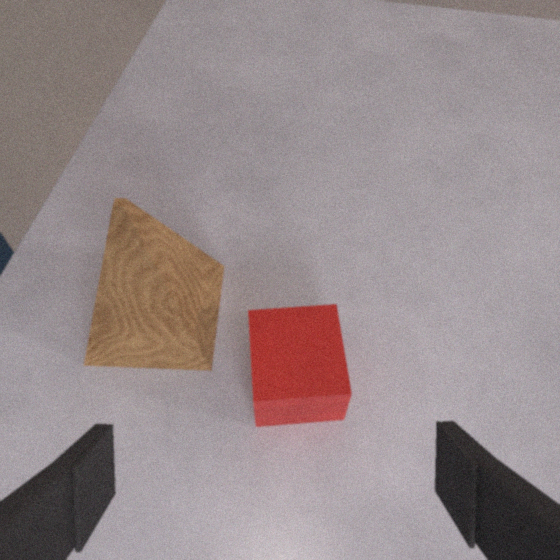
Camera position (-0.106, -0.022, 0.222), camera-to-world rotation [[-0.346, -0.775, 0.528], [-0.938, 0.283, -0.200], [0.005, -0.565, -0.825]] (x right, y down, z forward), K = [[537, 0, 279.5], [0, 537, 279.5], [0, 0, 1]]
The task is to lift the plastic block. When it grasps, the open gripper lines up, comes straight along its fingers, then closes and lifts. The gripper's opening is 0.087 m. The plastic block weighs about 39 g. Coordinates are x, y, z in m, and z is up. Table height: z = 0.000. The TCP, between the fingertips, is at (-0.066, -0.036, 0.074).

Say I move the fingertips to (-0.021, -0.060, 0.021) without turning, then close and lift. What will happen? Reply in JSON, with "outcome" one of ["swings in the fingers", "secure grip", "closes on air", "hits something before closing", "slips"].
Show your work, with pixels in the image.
Open fingertips: (185, 371) and (400, 369)
Their height above the table: 0.021 m
Way in: clear.
The fingers overlap it by 0.016 m from their tips.
Width at the pads: 0.037 m
Once gripped, the pads press on it head-on.
Weight: about 39 g
Center of mass: (296, 365)
The pads can hold that.
Answer: {"outcome": "secure grip"}

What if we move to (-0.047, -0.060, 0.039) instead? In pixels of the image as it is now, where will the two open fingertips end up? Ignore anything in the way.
(197, 412) and (443, 410)

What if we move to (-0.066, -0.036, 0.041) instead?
(139, 488) and (409, 486)
